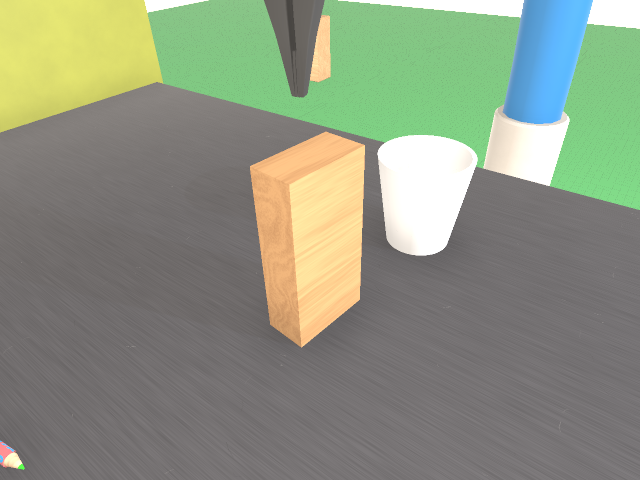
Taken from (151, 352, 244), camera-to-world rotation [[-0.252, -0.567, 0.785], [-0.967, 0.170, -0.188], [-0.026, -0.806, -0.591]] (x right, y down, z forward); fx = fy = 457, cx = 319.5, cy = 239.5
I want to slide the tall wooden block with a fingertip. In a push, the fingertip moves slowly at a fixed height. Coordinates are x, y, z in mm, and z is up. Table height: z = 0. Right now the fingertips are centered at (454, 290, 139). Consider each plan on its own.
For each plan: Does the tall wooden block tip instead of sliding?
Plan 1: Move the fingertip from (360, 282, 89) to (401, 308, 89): Yes.
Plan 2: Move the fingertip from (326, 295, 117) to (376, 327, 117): Yes.
